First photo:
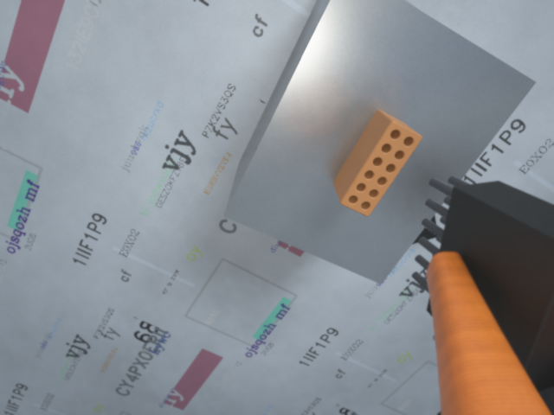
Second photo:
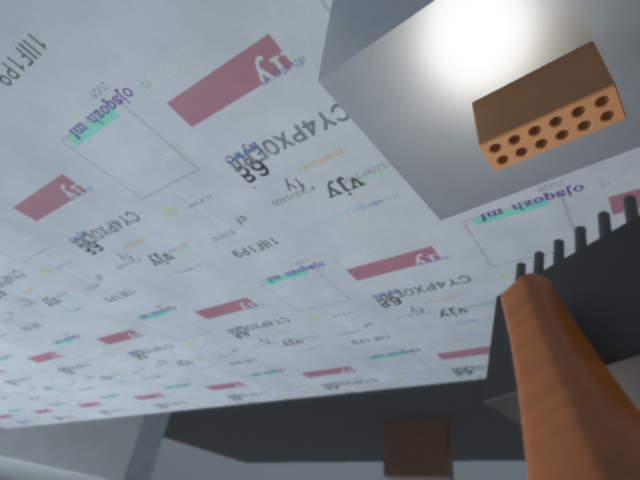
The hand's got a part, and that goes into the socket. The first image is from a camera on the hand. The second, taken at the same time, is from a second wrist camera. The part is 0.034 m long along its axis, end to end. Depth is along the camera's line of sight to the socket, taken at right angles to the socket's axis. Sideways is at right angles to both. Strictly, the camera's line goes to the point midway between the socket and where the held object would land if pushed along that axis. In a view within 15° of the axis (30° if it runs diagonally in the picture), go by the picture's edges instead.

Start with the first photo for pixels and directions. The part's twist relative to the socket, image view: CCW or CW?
CCW
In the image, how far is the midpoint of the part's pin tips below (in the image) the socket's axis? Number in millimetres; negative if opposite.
1
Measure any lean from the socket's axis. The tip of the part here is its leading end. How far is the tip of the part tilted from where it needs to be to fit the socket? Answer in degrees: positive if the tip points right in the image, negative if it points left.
-16°
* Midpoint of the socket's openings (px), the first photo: (379, 172)
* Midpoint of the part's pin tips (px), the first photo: (432, 229)
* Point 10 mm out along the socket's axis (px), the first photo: (388, 183)
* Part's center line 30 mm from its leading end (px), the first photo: (544, 310)
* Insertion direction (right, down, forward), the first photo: [0.00, -0.43, 0.90]
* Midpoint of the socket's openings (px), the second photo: (549, 133)
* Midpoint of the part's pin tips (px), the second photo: (579, 242)
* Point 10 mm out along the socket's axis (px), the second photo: (557, 160)
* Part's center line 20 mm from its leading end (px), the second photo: (582, 323)
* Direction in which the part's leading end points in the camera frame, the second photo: [0.36, -0.68, 0.64]
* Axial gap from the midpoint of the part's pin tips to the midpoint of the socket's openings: 37 mm
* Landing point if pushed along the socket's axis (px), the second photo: (542, 124)
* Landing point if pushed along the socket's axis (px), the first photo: (390, 175)
